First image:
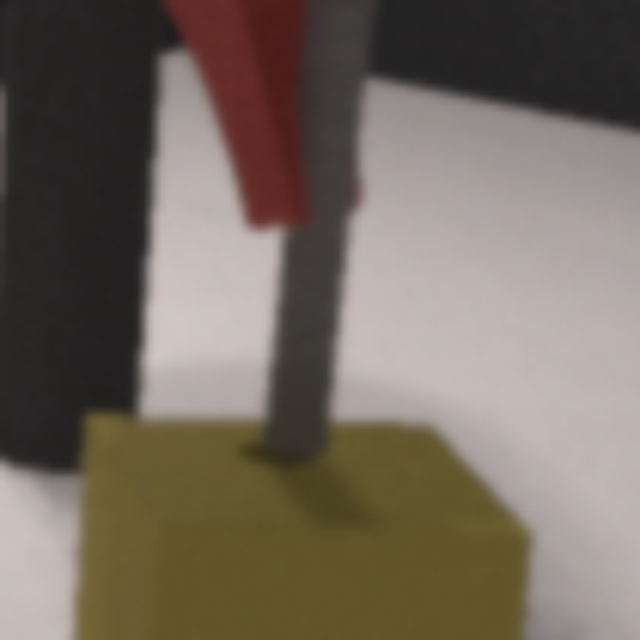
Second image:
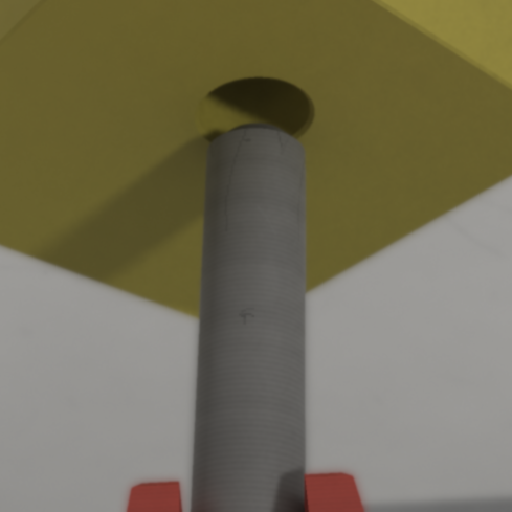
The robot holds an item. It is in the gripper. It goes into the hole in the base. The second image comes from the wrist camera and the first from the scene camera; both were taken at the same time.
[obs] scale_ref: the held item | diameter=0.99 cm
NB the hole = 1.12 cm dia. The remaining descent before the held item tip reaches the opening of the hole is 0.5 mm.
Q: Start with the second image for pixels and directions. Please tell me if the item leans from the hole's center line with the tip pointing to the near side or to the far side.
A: Near side
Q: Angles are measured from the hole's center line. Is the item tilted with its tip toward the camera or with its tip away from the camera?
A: It's tilted 4° with its tip toward the camera.
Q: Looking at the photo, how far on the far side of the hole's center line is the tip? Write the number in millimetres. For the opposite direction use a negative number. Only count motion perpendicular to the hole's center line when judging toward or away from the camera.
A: 3.3
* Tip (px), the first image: (293, 455)
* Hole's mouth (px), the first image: (275, 453)
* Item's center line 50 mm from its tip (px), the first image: (325, 143)
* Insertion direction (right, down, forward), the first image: [-0.04, 0.98, 0.17]
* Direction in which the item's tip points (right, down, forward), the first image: [-0.05, 0.96, 0.28]
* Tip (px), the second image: (256, 140)
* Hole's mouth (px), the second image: (254, 116)
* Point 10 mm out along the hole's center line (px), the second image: (260, 199)
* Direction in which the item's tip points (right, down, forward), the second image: [0.04, -0.87, 0.50]
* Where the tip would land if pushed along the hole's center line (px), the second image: (256, 136)
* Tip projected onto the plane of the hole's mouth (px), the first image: (293, 458)
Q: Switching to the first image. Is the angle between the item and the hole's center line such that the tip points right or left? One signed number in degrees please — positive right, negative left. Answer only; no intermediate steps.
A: -1
